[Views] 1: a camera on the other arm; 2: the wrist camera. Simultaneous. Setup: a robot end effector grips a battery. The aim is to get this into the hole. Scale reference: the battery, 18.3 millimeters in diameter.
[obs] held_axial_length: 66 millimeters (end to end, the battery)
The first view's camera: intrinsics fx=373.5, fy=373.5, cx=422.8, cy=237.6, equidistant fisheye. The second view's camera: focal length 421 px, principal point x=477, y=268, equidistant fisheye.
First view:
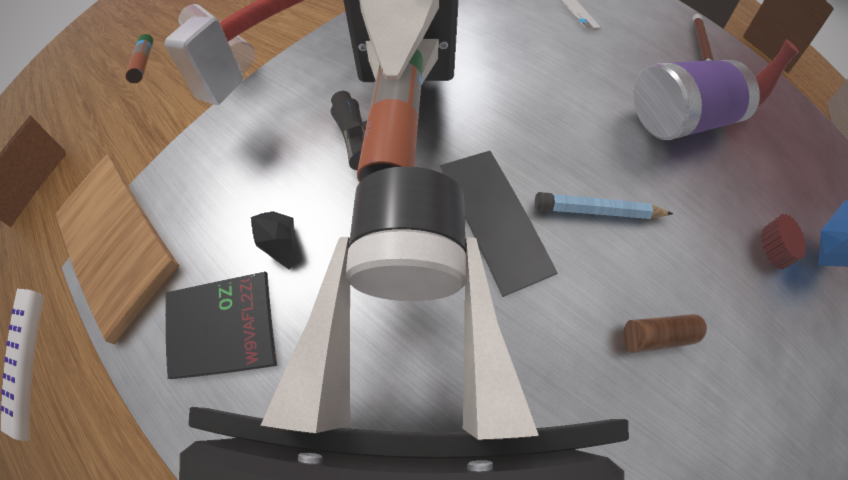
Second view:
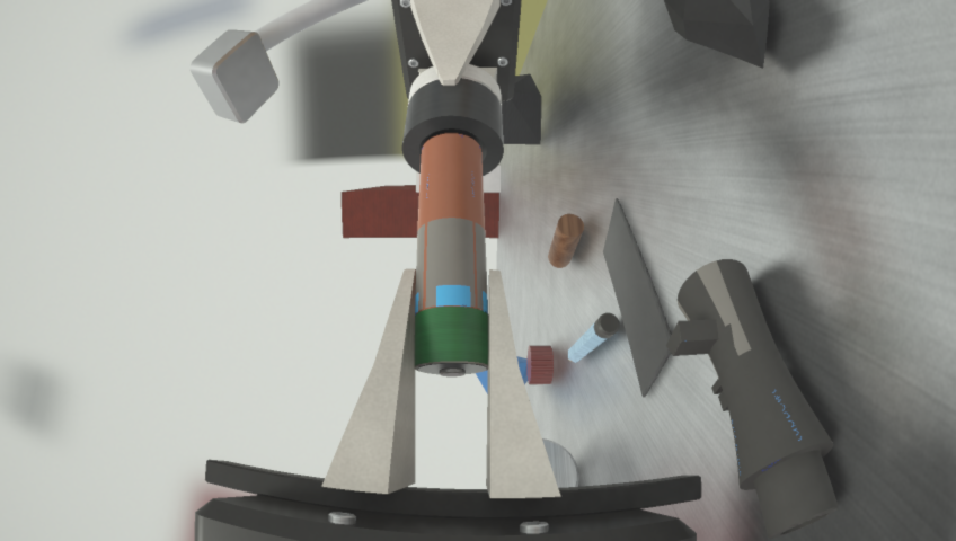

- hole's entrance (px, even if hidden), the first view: x=409, y=198
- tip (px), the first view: x=384, y=179
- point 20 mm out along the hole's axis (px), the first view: x=411, y=148
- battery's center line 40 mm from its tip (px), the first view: x=396, y=97
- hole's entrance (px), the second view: x=452, y=151
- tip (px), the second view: x=451, y=152
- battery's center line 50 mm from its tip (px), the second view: x=451, y=310
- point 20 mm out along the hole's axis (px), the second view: x=450, y=201
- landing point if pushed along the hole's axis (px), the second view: x=452, y=134
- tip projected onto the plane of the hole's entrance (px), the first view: x=383, y=199
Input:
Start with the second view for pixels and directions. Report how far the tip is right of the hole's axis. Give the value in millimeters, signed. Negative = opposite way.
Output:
-0.4
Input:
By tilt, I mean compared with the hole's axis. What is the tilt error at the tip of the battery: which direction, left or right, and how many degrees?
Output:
Left, 1.7°
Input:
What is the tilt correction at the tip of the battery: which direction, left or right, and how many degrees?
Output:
Right, 1.7°
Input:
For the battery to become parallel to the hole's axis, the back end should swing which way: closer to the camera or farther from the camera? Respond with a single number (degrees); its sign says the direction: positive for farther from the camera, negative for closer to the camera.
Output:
-1.5
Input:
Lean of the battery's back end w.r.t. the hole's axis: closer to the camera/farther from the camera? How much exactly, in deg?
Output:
farther, 1.5°
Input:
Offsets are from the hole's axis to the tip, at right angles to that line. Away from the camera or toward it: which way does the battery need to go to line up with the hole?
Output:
away
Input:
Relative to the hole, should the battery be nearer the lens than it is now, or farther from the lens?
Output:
Farther
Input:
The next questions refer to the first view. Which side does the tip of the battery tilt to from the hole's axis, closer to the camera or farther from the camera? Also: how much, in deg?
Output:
closer, 1.4°
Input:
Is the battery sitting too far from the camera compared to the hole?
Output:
Yes
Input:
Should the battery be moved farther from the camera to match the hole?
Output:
No
